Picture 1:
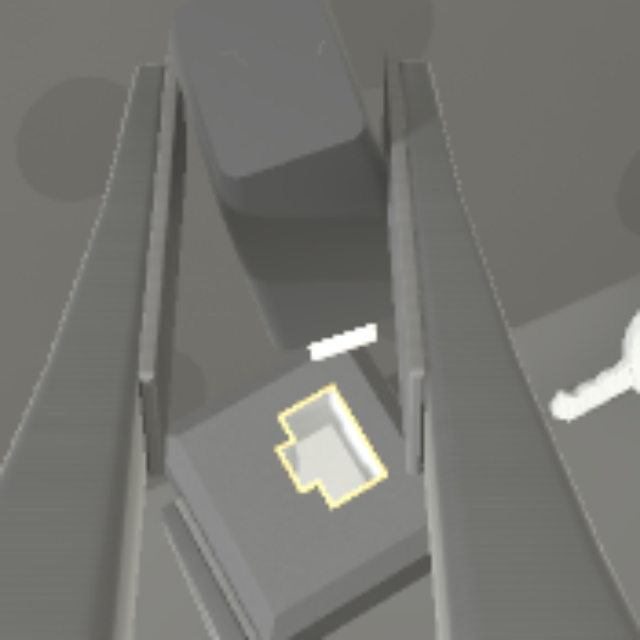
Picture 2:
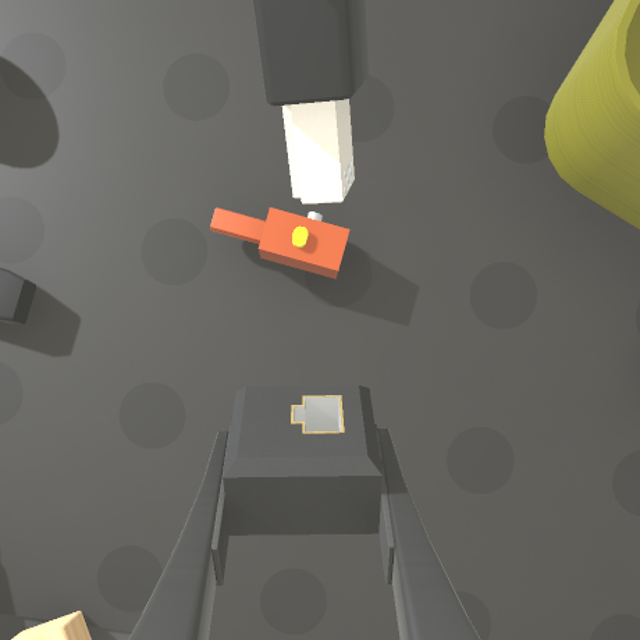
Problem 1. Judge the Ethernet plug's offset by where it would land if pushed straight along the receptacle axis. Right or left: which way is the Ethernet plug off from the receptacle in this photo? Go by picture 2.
It's off to the right.

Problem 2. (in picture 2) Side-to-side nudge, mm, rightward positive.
-1.3 mm

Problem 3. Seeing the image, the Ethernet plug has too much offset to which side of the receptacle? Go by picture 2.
The right

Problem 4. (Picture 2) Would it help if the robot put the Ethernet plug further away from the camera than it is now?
No

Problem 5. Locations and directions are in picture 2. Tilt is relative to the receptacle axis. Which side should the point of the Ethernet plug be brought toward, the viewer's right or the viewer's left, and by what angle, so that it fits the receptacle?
The viewer's left, 5°
